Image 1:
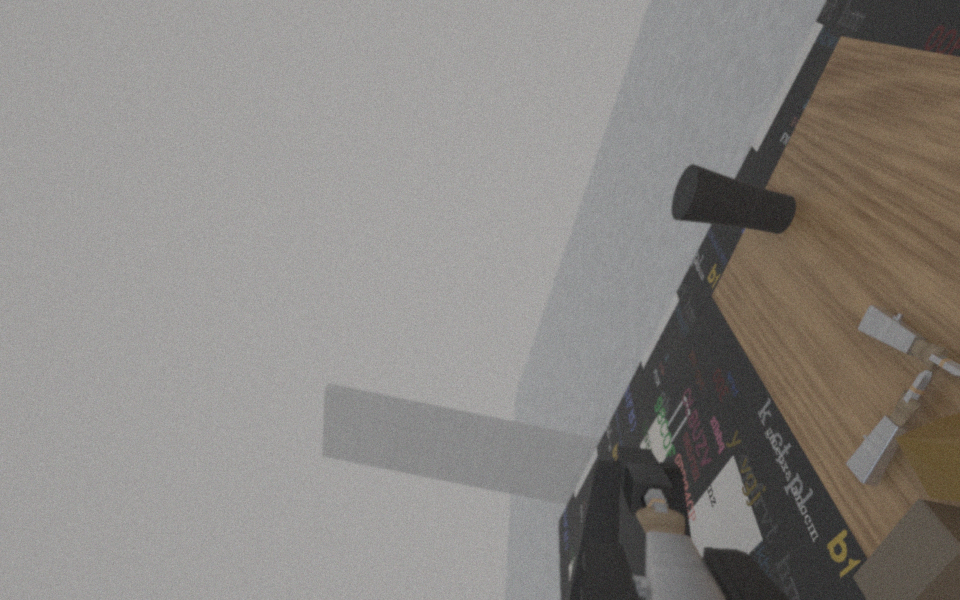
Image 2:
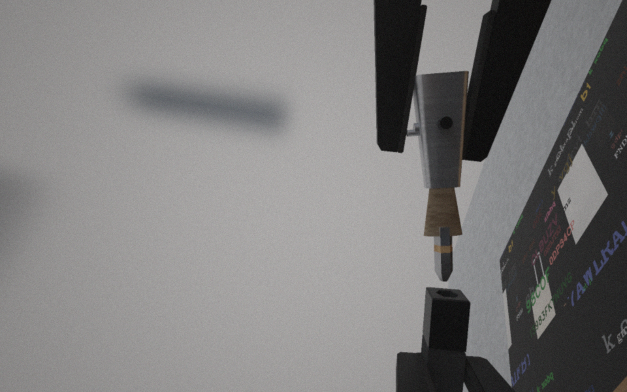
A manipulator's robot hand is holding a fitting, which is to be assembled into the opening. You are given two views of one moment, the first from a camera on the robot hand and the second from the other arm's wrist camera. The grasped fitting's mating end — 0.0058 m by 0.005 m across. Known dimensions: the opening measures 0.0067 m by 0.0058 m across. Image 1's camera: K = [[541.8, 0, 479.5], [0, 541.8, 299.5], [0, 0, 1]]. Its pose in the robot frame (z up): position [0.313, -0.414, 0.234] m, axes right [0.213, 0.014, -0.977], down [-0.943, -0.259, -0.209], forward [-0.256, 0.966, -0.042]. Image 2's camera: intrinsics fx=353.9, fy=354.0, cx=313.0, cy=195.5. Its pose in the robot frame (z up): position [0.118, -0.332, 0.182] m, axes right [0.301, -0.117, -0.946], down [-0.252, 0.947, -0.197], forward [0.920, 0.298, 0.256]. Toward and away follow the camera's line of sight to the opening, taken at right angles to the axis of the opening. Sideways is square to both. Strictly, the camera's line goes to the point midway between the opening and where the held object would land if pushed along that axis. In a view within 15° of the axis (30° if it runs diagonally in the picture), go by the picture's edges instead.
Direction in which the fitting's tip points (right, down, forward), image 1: [0.20, -0.06, 0.98]
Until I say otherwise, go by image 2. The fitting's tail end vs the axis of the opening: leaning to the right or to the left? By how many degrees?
5° left
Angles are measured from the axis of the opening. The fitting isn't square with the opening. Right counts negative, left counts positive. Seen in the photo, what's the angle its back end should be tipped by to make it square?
-5°
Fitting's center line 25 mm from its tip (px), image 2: (442, 204)
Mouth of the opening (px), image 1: (651, 500)
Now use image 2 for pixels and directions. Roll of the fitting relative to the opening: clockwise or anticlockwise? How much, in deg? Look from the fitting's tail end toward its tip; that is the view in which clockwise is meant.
2° anticlockwise
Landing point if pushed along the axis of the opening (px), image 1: (651, 488)
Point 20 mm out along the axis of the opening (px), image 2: (452, 231)
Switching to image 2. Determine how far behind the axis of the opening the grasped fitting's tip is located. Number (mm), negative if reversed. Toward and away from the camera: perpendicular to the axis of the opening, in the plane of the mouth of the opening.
3.3
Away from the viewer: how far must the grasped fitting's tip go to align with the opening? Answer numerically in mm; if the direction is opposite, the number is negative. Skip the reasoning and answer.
-3.3
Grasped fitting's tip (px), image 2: (444, 280)
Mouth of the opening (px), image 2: (447, 293)
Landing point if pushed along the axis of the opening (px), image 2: (443, 289)
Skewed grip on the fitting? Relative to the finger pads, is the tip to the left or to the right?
Right
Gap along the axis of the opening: 3.1 mm
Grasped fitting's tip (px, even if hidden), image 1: (653, 493)
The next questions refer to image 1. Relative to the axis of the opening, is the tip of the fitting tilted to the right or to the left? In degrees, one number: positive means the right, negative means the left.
5
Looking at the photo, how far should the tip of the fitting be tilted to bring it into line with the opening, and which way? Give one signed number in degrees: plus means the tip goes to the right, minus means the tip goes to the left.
-5°
